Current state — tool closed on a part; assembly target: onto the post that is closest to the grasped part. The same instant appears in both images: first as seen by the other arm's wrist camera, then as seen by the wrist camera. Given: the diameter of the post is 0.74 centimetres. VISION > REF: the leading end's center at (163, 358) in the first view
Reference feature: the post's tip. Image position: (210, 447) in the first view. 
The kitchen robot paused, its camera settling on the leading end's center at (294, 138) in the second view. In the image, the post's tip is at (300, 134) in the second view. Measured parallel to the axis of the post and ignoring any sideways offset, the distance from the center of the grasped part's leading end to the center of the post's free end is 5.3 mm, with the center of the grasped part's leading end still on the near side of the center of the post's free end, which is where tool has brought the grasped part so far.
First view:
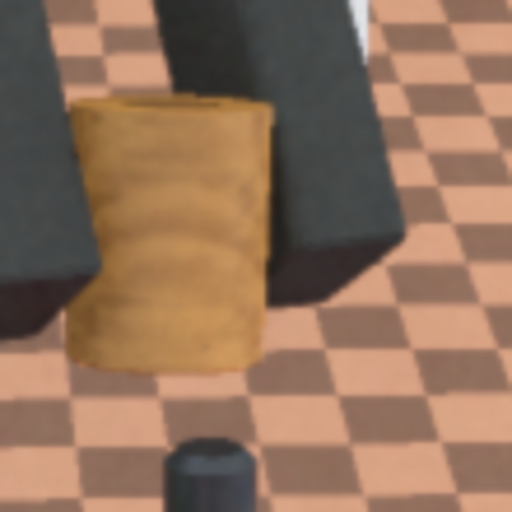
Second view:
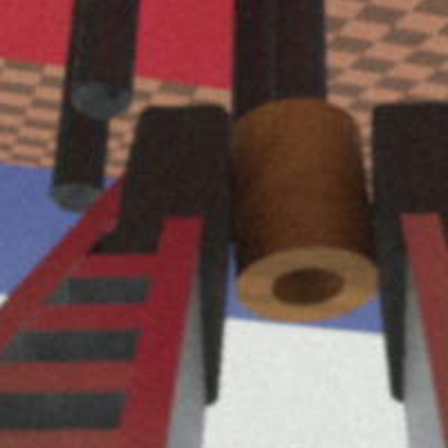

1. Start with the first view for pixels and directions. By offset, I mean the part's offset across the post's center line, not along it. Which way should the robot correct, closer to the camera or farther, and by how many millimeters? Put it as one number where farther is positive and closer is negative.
-7 mm
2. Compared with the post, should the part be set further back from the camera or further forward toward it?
Further forward
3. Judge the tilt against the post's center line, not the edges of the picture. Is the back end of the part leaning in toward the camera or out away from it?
away
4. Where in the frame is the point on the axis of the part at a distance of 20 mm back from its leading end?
(170, 105)
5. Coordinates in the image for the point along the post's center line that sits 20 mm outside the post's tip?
(213, 195)
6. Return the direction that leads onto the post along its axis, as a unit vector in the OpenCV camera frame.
[0.01, 0.94, 0.33]
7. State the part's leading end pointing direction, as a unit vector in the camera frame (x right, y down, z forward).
[-0.02, 0.97, 0.23]
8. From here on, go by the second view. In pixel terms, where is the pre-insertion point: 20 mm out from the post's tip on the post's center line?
(302, 279)
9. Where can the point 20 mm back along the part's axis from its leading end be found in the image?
(307, 286)
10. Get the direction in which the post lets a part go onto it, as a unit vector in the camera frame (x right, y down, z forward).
[-0.02, -0.82, 0.57]
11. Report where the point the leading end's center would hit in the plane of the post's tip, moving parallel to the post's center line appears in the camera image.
(294, 101)
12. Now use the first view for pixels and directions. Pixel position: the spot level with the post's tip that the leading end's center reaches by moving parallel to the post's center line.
(163, 421)
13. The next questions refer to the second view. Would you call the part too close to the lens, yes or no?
Yes
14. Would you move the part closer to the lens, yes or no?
No
